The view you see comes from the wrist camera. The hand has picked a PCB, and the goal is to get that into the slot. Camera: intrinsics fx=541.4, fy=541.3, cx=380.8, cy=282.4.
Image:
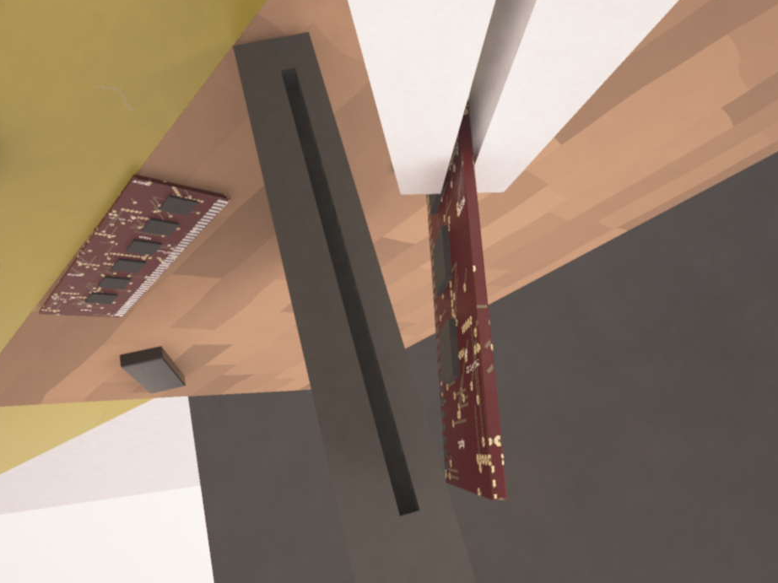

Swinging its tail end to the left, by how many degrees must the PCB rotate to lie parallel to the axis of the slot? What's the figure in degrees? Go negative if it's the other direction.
1

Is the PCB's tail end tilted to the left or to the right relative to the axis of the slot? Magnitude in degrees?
Right, 1°

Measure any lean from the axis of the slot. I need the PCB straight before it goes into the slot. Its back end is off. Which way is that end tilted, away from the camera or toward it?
Toward the camera.

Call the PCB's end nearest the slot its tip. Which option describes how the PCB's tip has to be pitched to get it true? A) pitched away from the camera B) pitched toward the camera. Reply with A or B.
B

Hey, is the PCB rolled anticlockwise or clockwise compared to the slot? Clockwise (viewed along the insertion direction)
Clockwise

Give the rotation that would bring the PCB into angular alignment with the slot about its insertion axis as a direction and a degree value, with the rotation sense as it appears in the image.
anticlockwise 13 deg

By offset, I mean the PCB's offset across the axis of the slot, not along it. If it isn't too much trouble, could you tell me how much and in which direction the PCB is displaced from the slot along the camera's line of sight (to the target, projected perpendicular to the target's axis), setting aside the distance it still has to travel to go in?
6.1 mm away from the camera

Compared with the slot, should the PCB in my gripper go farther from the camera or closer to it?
It should go closer to the camera.

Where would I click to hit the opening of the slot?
[338, 253]

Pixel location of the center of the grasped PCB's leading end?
[431, 208]

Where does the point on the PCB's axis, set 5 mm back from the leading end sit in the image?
[434, 196]

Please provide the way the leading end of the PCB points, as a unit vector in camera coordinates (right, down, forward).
[-0.04, 0.29, 0.95]

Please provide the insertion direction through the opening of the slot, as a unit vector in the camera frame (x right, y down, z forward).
[-0.02, 0.39, 0.92]

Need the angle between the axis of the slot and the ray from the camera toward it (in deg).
26°

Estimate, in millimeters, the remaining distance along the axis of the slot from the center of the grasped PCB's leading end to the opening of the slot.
8.7 mm

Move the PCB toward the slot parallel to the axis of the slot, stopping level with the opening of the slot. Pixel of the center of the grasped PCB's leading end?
[426, 231]
